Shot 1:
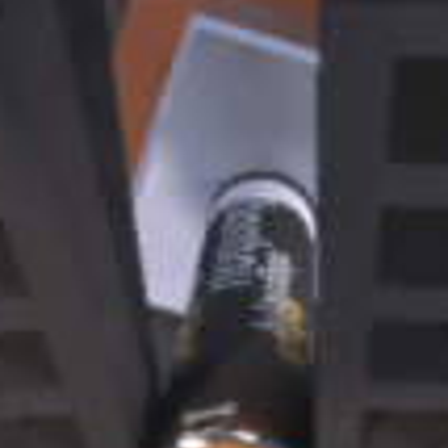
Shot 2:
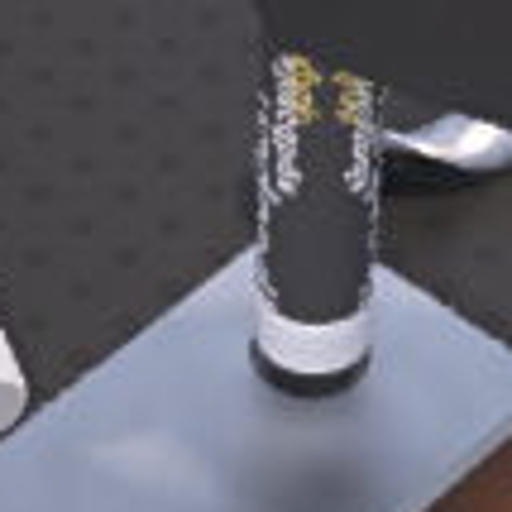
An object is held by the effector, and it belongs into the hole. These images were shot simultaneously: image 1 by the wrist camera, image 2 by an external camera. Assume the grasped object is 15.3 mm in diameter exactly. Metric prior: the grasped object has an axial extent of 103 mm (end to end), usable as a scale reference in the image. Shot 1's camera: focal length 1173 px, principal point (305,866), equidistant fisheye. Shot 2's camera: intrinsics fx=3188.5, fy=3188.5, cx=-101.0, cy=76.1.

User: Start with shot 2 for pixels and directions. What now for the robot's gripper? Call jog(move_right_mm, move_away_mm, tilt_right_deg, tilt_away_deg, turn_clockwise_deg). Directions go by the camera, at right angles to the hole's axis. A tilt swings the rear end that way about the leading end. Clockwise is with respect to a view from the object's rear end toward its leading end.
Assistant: jog(-0.2, 0.1, 0, 0, 0)
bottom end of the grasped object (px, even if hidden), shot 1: (260,226)
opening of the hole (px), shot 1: (261,221)
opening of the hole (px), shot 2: (309,352)
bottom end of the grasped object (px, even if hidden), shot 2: (312,335)
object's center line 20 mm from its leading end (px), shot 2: (316,230)
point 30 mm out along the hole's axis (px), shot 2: (316,195)
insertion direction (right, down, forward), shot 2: [0.06, 0.73, 0.68]
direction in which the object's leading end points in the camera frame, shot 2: [0.06, 0.73, 0.68]
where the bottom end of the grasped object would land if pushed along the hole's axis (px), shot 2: (311,353)
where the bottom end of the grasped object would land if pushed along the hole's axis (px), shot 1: (261,219)

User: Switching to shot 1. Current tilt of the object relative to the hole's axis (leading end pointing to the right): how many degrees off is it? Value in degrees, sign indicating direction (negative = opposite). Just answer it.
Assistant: 0

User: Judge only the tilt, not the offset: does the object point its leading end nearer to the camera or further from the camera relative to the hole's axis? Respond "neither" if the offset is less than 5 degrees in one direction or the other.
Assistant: neither
